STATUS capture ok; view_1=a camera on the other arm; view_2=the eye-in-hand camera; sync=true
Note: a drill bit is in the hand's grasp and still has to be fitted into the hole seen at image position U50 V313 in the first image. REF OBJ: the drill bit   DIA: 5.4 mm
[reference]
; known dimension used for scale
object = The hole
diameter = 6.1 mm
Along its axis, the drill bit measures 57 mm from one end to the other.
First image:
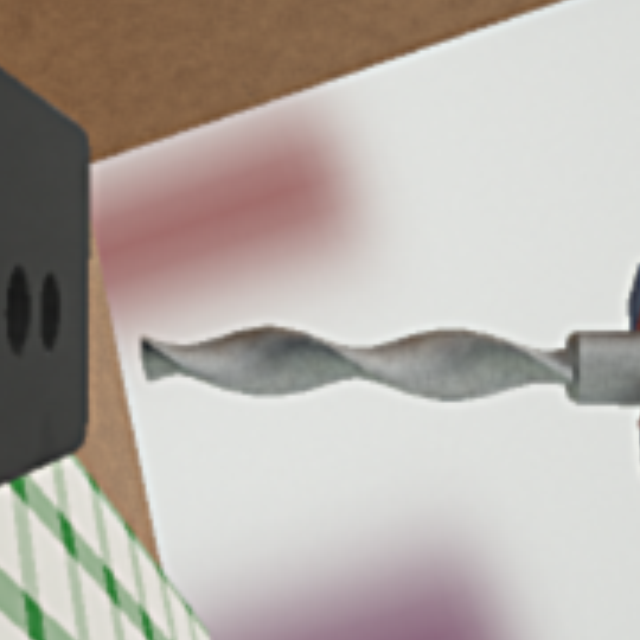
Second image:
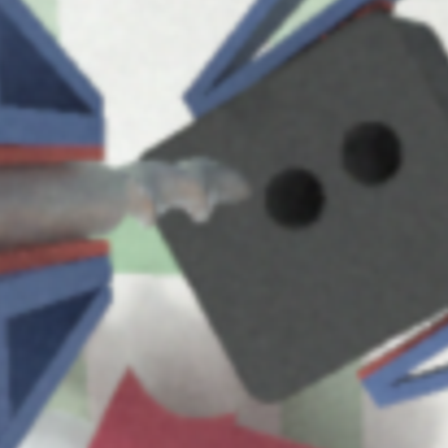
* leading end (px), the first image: [146, 359]
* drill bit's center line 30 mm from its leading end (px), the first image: [550, 366]
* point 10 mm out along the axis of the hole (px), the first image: [181, 313]
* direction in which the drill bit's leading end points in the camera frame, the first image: [-0.98, 0.00, 0.20]
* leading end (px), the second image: [224, 188]
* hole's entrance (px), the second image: [294, 198]
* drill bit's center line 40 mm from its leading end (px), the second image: [46, 202]
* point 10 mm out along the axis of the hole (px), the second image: [262, 205]
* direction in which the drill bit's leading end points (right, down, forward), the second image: [0.23, -0.03, 0.97]
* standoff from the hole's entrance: 6.7 mm
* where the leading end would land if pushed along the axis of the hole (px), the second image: [247, 184]
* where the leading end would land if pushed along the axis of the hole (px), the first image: [61, 358]

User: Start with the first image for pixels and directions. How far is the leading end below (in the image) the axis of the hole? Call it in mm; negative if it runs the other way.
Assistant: 3.5

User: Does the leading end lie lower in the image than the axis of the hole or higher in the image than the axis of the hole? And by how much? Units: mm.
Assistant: lower, 3.5 mm

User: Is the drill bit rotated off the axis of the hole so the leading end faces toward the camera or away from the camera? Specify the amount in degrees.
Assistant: away, 3 degrees

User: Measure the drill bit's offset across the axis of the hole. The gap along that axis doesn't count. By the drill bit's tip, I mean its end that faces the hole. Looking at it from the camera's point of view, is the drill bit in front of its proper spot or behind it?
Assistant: behind

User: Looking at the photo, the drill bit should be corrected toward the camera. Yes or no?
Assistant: Yes
